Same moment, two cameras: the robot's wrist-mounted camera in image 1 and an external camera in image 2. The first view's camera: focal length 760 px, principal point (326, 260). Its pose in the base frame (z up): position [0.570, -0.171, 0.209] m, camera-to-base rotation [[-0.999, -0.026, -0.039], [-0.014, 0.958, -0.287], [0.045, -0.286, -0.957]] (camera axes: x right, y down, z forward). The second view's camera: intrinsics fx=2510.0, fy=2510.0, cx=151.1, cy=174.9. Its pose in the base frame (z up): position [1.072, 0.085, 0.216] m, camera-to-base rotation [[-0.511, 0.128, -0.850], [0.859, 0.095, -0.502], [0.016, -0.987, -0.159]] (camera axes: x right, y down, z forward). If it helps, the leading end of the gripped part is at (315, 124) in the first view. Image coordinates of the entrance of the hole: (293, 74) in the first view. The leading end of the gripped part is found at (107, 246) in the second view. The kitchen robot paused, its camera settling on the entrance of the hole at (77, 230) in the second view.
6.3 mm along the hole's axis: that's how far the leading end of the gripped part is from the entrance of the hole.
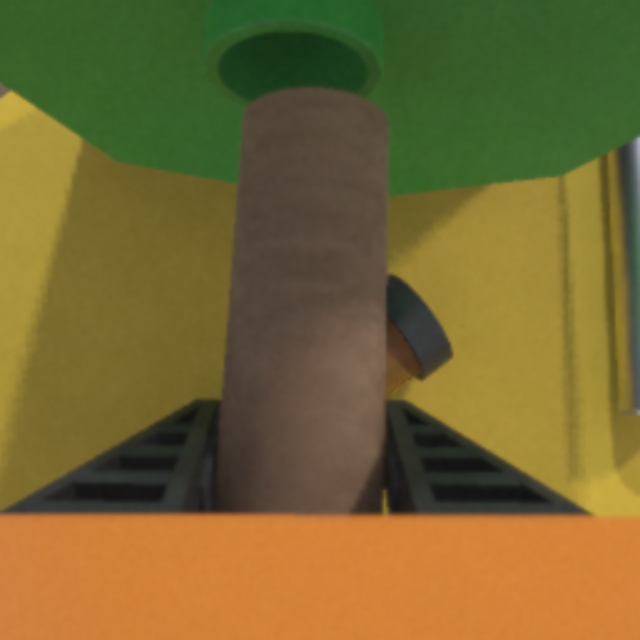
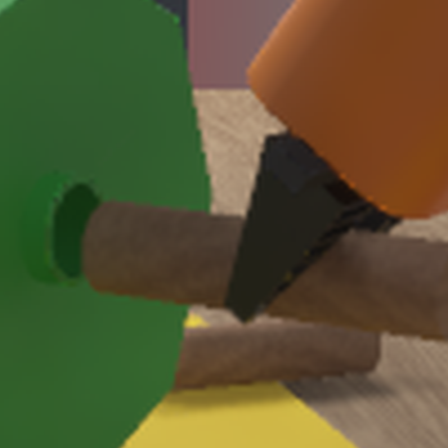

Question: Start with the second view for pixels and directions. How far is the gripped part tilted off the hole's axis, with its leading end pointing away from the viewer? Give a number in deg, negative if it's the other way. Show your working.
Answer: If it were straight, the gripped part would be seen about 59° from end-on
It's seen about 58° from end-on
Its tail end leans 59 - 58 = 1° toward the viewer, so its leading end points away from the viewer
So: 1
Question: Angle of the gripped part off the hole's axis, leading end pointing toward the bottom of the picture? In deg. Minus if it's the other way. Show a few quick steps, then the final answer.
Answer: Leading end at (107, 246)
50 mm back along its center line: (290, 271)
If it were straight, that would be at (292, 270)
The difference has a component of 1.1 px toward the bottom of the picture
At about 4.35 px/mm, that's 1.1 / 4.35 = 0.3 mm
Its tail end leans asin(0.3 / 50) = 0° that way
So: 0
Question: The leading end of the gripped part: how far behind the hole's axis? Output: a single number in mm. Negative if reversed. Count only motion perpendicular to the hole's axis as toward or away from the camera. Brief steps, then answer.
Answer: The second view: leading end at (107, 246), hole at (77, 230)
The first view: leading end at (315, 124), hole at (293, 74)
Let g be the gap along the axis, d the offset away from the second view's camera, and s the offset downward in the second view
s ≈ 2.9 mm
In the second view it looks 7.7 mm out along the axis: 0.85 g + 0.53 d = 7.7
In the first view it looks 3.7 mm across the axis (right is positive): 0.98 d - 0.2 s = 3.7
Solving: g = 6.3 mm, d = 4.4 mm
So: 4.4
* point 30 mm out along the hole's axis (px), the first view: (287, 265)
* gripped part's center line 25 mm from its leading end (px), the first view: (308, 282)
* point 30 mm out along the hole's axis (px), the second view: (185, 244)
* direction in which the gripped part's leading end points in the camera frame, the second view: [-0.85, -0.10, 0.52]
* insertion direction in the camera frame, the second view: [-0.86, -0.09, 0.50]
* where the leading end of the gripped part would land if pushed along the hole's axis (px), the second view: (85, 243)
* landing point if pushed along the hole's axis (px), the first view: (316, 87)
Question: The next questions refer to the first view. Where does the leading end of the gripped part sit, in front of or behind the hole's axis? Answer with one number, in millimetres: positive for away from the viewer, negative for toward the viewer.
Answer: 3.8
